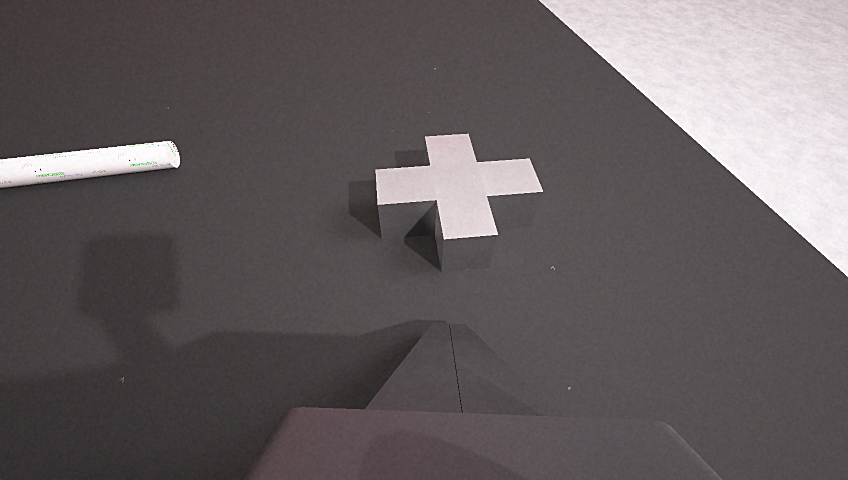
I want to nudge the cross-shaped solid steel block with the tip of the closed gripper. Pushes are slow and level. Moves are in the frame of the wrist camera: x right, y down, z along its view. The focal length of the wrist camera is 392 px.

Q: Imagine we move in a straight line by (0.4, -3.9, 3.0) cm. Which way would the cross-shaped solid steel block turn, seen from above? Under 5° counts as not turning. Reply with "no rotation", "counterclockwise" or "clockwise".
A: no rotation
